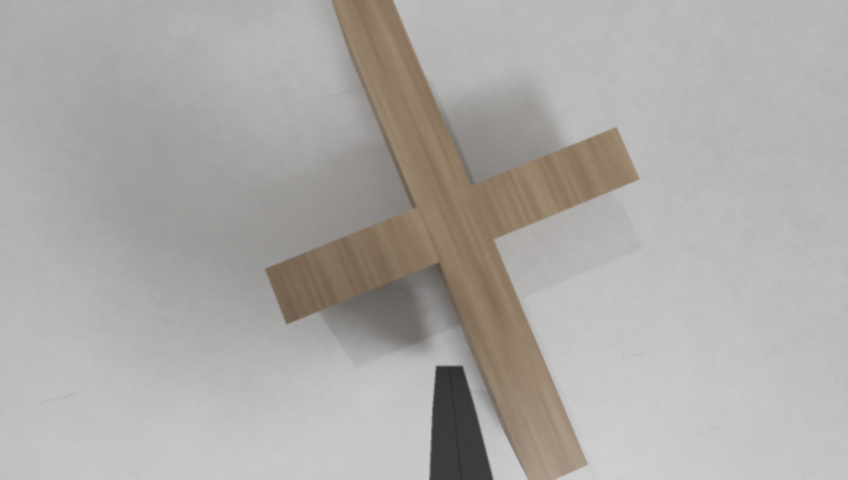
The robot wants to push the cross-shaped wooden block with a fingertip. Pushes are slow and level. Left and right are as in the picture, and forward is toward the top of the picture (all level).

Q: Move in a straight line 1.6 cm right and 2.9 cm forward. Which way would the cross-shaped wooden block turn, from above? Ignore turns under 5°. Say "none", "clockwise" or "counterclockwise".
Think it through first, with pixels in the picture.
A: The push goes from (447, 381) to (494, 290).
In the picture, it goes mostly up.
The center of mass is at (450, 228).
The push's line passes right of the center of mass.
Pushing up, right of the center of mass, turns it counterclockwise.
Answer: counterclockwise
